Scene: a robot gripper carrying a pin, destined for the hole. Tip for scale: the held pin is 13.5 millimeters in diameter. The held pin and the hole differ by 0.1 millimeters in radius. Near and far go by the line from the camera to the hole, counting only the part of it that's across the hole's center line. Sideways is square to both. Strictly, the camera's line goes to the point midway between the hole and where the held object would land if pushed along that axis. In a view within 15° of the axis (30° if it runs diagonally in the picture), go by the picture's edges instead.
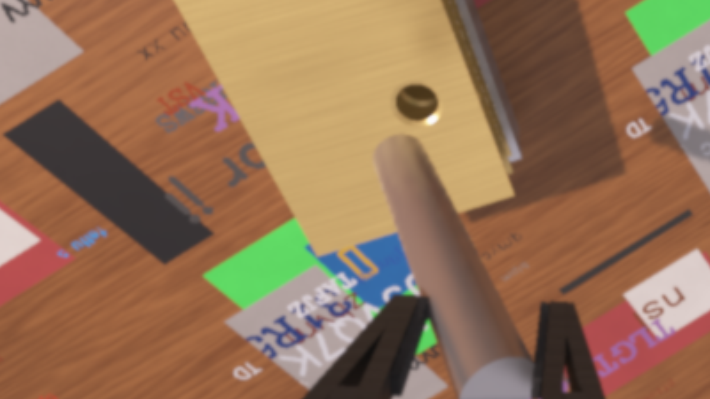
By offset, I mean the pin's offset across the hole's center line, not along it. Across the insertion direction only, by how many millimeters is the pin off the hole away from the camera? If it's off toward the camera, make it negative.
-6 mm
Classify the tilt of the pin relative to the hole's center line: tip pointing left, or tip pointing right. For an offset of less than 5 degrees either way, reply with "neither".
Left
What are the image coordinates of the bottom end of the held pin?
[399, 157]
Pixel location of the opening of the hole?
[416, 103]
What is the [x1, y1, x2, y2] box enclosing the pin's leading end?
[372, 134, 426, 179]
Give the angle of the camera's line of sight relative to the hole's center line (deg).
23 degrees
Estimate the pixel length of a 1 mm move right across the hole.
3.1
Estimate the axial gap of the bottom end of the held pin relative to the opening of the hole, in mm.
53 mm
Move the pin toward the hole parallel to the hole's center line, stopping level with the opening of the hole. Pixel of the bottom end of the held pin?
[418, 86]
